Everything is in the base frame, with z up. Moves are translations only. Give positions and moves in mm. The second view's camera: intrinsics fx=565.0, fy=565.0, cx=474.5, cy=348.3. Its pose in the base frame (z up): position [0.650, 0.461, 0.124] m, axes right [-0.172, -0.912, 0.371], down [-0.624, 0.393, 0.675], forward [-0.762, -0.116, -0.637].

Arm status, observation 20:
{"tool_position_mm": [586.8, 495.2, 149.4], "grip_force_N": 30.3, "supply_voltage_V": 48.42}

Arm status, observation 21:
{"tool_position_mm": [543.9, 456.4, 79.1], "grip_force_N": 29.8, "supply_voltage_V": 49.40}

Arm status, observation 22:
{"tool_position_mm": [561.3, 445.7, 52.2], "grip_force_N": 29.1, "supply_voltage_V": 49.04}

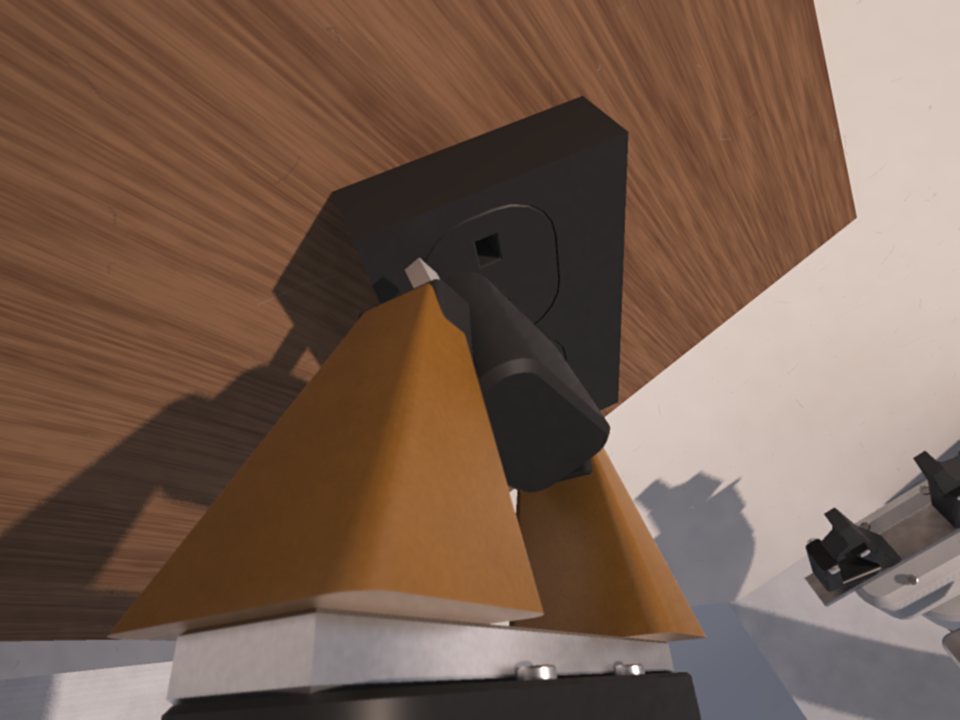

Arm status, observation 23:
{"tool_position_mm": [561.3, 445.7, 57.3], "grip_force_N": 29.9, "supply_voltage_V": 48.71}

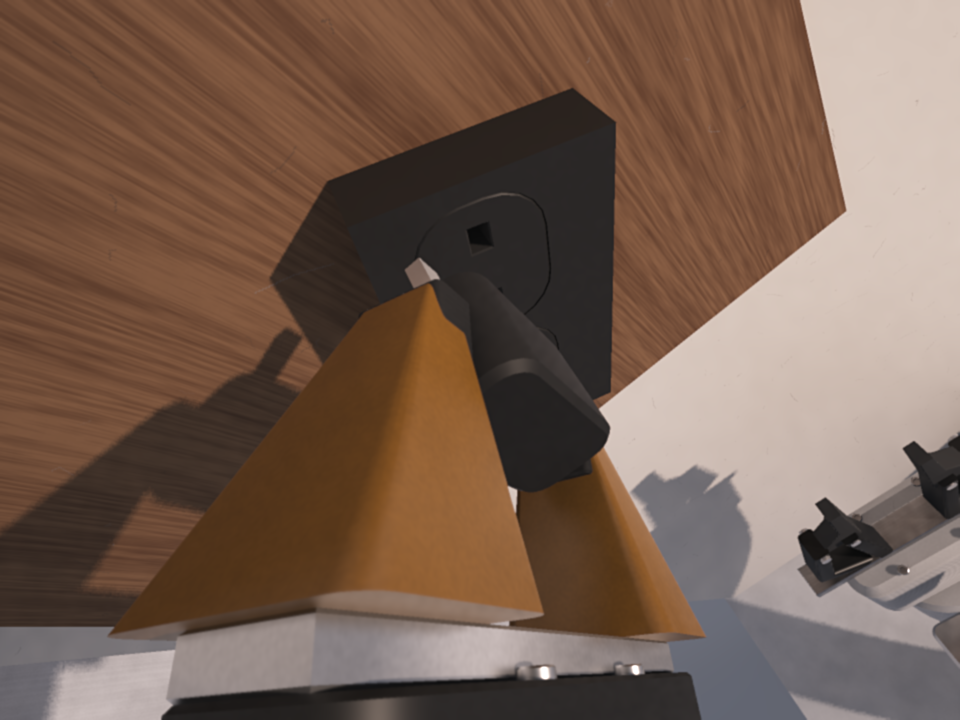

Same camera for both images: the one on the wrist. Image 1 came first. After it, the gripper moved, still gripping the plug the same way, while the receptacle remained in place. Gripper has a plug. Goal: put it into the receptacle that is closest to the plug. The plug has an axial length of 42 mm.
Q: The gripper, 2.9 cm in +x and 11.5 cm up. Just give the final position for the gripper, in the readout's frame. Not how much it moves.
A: [590.3, 445.7, 172.3]
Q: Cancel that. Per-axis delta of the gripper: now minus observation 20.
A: [-25.5, -49.5, -92.1]
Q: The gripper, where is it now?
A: [561.3, 445.7, 57.3]
